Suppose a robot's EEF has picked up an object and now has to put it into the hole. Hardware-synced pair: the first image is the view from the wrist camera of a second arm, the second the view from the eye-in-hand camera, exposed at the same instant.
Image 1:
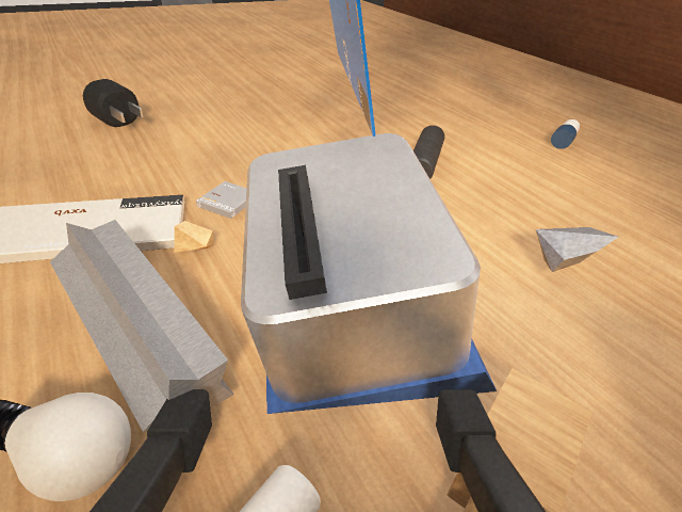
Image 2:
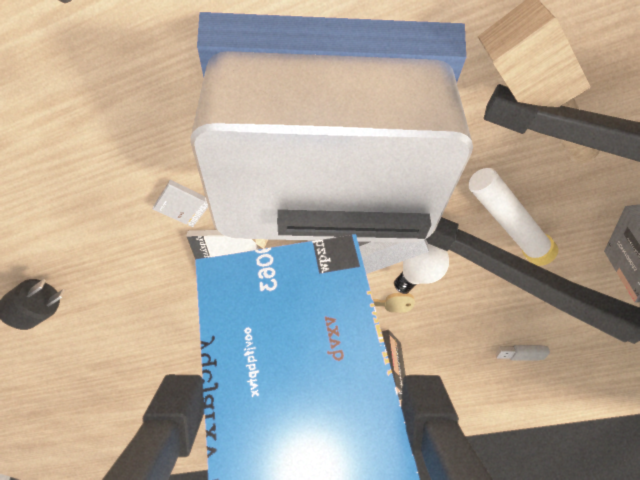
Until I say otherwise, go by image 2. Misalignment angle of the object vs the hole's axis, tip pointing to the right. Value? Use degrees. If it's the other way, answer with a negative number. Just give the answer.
-10.6
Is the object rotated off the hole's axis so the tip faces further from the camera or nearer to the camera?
Nearer
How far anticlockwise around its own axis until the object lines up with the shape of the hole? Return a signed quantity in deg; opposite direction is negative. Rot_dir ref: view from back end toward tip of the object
-1.9
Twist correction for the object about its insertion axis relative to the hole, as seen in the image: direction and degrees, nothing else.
clockwise 1.9°
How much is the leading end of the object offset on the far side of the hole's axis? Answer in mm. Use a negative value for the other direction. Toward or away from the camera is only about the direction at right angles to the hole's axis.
-27.7
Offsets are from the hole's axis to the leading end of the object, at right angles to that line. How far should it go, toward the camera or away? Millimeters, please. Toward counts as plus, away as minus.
-27.7 mm
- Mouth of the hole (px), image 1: [297, 214]
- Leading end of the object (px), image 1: [354, 90]
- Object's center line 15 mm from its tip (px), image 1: [348, 47]
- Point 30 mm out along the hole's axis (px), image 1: [277, 125]
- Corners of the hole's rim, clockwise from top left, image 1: [289, 172], [295, 171], [307, 270], [298, 271]
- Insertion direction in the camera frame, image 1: [0.12, 0.75, 0.65]
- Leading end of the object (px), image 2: [277, 246]
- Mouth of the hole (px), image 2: [353, 230]
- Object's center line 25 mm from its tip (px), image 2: [288, 317]
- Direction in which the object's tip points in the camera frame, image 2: [-0.19, -0.87, 0.46]
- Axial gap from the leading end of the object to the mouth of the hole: 25.3 mm
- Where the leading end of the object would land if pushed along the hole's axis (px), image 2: [280, 188]
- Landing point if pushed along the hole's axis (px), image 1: [361, 157]
